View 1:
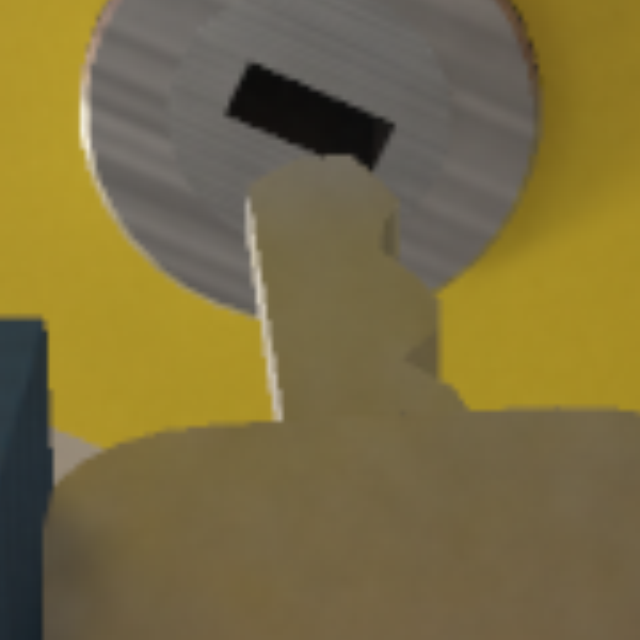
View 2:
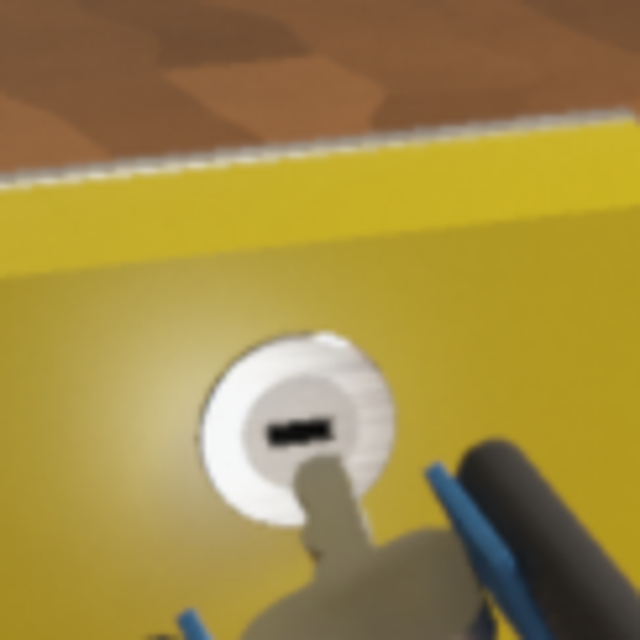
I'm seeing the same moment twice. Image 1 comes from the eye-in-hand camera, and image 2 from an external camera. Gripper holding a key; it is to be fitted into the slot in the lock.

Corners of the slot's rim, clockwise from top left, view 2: [265, 423], [333, 415], [334, 441], [266, 449]
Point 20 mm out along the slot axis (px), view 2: [345, 499]
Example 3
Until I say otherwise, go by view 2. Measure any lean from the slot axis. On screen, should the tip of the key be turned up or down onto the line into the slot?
down
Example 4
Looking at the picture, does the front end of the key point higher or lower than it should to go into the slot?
higher
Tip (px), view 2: [312, 468]
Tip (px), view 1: [325, 183]
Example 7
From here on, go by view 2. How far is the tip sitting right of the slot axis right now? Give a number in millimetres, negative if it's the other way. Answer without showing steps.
-0.8
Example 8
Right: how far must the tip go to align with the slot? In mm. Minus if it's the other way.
+0.8
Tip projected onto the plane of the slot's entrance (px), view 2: [293, 440]
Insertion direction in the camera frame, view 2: [-0.28, -0.22, 0.94]
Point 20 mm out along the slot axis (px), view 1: [287, 301]
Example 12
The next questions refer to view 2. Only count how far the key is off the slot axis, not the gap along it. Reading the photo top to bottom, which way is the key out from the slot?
Toward the bottom
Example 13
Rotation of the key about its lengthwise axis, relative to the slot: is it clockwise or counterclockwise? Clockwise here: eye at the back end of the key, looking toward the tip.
Counterclockwise
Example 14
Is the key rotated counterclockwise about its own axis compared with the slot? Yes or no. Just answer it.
Yes
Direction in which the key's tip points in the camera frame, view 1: [-0.11, -0.33, 0.94]
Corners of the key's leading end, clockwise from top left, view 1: [300, 156], [349, 154], [350, 210], [301, 212]
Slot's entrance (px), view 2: [300, 432]
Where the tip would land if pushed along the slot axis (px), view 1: [332, 111]
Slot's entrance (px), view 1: [310, 119]
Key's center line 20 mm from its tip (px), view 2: [338, 553]
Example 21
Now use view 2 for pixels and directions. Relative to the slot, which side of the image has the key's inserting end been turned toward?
Right
